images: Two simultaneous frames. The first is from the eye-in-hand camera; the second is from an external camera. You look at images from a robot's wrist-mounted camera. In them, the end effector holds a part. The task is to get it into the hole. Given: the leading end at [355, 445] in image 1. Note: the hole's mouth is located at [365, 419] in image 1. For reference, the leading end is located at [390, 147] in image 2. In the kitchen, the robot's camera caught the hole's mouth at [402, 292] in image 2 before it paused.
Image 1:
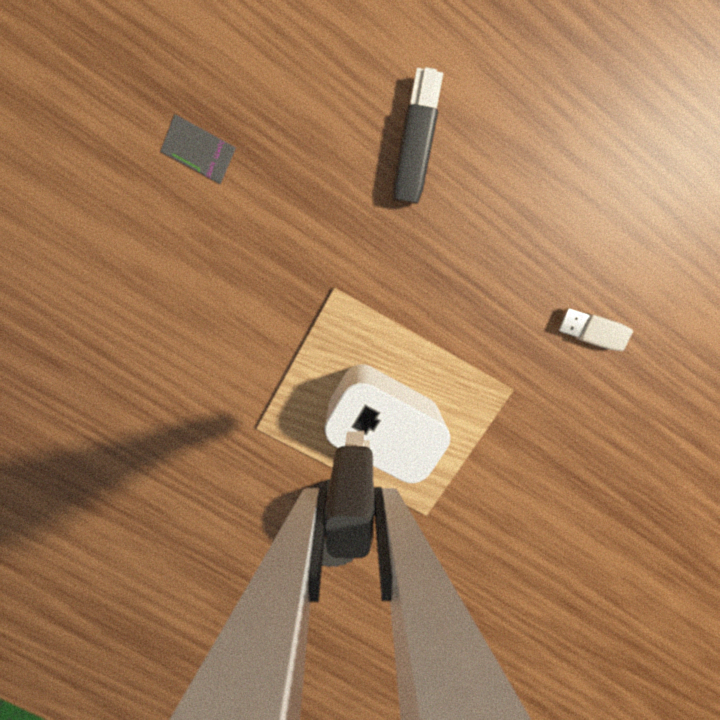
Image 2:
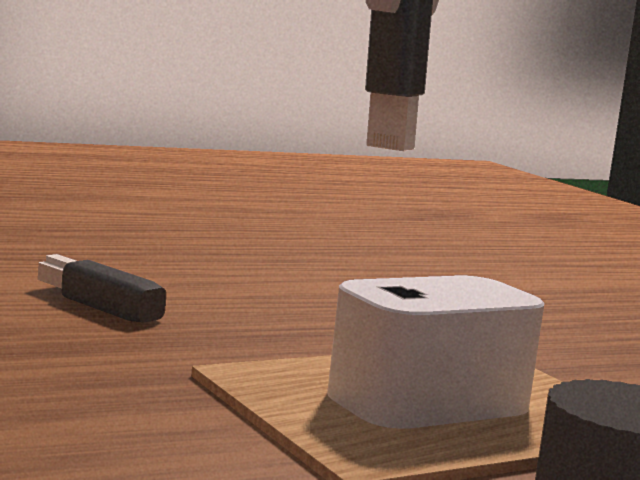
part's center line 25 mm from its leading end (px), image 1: [352, 478]
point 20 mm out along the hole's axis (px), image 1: [366, 438]
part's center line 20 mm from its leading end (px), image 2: [396, 74]
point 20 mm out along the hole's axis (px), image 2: [410, 223]
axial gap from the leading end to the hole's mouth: 4.1 cm
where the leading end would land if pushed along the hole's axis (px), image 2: [373, 290]
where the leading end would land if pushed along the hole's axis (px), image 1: [355, 406]

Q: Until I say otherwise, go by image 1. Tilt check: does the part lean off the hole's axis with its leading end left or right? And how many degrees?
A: right, 1°

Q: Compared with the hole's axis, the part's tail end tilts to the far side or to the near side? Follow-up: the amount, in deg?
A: near side, 1°

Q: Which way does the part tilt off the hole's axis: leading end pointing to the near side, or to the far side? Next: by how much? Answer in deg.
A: far side, 1°

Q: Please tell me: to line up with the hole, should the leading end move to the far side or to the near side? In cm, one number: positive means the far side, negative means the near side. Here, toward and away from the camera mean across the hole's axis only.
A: 0.7

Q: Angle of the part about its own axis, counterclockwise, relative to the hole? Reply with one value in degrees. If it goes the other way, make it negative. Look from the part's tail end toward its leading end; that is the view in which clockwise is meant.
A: 29

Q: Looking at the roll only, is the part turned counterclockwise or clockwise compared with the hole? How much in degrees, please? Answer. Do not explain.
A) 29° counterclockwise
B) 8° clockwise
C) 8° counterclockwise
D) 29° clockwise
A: A

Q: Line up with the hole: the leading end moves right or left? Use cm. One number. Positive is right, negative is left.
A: 0.5

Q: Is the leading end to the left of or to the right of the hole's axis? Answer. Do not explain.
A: left

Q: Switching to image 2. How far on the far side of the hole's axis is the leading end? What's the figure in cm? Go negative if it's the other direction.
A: -0.1

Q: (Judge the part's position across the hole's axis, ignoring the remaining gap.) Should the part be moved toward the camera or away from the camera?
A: away from the camera
